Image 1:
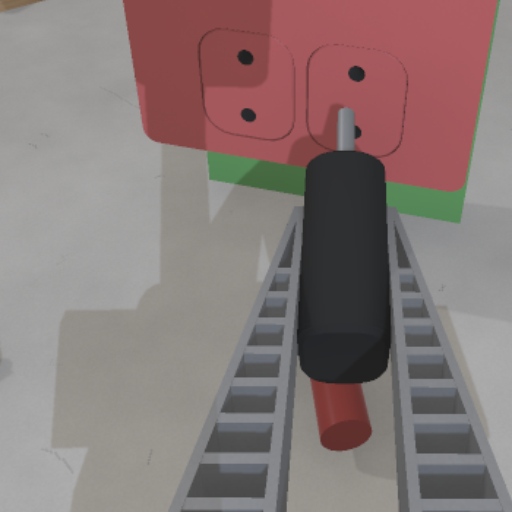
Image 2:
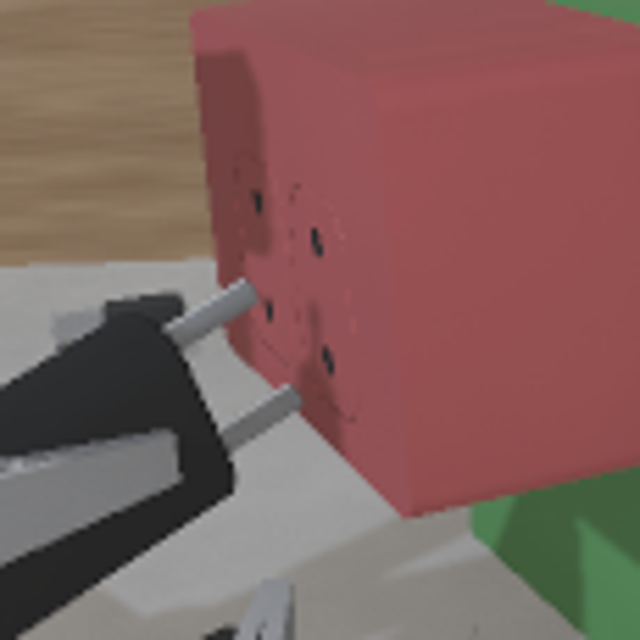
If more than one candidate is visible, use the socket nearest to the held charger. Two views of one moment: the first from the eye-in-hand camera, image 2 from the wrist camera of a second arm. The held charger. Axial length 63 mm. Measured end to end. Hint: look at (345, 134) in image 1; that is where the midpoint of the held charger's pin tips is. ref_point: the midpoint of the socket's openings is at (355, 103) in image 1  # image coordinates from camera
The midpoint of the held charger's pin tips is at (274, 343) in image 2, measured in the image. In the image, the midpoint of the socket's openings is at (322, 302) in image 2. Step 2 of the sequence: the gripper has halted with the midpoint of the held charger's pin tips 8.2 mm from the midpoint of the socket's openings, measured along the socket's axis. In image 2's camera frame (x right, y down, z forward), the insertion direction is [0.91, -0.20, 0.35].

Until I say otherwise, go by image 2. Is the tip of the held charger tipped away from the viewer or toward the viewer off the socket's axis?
Away
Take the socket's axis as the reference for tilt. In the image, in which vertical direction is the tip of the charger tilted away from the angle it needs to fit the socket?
Up
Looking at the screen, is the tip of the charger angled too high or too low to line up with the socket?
Too high
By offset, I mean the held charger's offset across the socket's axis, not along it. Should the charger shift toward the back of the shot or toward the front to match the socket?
Toward the front
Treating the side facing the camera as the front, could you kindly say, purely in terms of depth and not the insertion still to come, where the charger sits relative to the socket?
Behind it
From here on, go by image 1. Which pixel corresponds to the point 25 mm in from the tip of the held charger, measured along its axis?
(345, 211)
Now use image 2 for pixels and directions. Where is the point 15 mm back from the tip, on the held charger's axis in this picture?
(195, 392)
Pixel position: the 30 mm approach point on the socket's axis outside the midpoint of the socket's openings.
(134, 338)
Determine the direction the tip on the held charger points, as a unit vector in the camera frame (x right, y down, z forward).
[0.75, -0.52, 0.42]
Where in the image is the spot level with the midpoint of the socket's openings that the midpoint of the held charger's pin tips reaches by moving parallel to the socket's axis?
(324, 333)
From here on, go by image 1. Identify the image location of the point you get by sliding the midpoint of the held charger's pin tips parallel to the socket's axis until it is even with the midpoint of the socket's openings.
(352, 118)
